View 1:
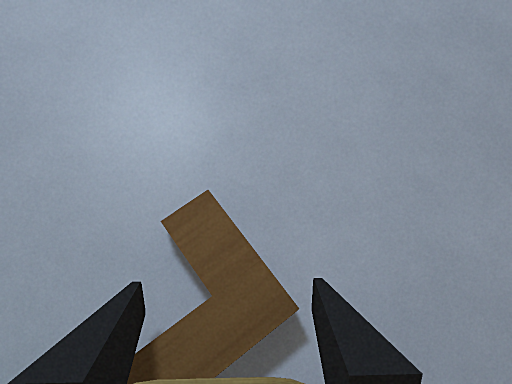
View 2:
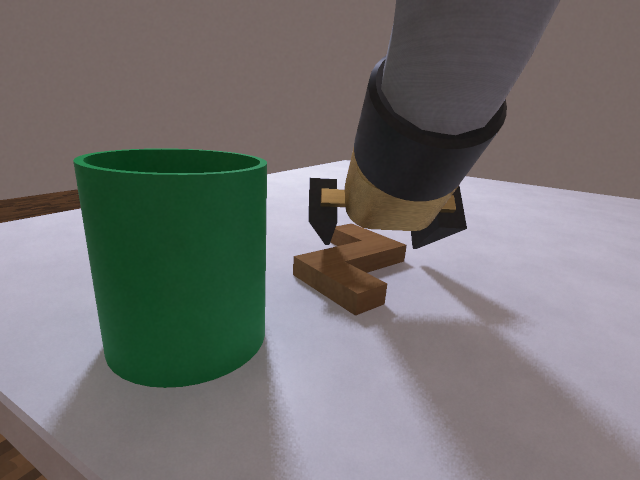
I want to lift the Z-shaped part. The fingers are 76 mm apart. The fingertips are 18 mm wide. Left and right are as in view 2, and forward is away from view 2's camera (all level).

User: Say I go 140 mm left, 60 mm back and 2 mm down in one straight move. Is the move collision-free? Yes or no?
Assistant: No
